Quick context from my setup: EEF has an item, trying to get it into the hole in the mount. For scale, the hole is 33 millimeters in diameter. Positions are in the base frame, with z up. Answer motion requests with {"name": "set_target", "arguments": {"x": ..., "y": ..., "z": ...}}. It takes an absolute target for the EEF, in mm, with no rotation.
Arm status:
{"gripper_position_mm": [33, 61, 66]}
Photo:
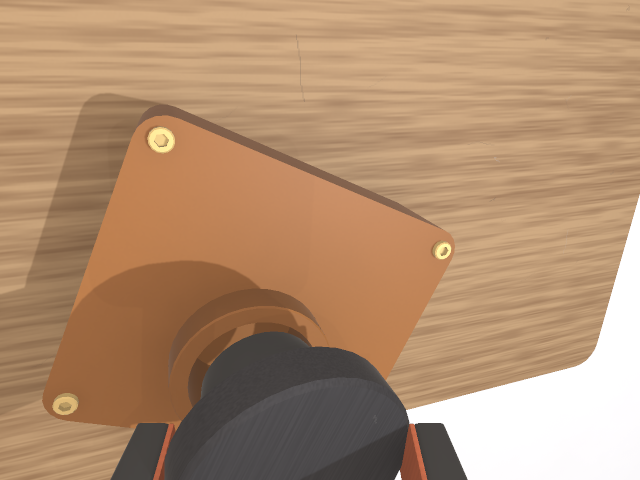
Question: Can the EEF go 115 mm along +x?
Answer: {"name": "set_target", "arguments": {"x": 148, "y": 61, "z": 66}}
